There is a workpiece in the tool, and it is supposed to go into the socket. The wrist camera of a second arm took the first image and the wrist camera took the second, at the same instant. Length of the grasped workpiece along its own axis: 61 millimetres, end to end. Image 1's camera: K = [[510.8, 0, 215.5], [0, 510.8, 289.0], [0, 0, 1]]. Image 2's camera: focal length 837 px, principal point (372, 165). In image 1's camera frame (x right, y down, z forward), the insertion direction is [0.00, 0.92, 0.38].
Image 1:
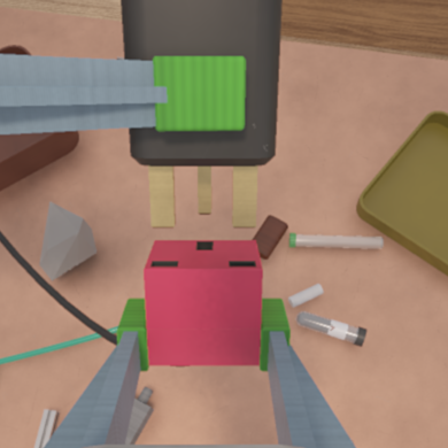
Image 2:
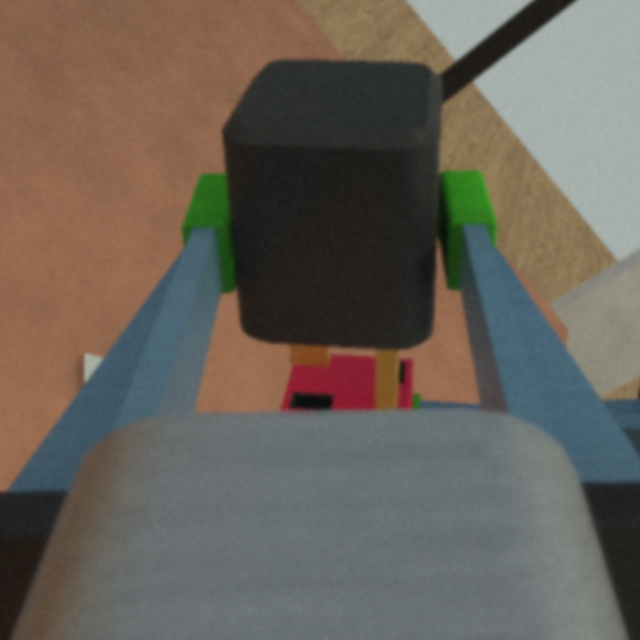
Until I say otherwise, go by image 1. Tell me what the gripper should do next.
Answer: It's lined up and straight, so slide it straight in.
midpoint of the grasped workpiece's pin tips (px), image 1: (204, 217)
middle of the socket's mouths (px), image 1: (204, 253)
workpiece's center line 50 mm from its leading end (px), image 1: (202, 25)
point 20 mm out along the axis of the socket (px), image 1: (203, 186)
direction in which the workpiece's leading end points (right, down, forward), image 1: [0.00, 0.92, 0.38]
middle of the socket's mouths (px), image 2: (345, 403)
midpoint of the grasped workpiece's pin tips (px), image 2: (346, 363)
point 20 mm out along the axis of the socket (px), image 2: (344, 328)
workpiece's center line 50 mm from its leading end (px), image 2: (340, 148)
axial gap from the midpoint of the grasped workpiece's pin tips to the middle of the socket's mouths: 10.9 mm
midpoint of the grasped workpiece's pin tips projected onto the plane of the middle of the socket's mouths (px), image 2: (347, 403)
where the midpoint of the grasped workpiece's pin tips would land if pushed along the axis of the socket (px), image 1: (204, 253)
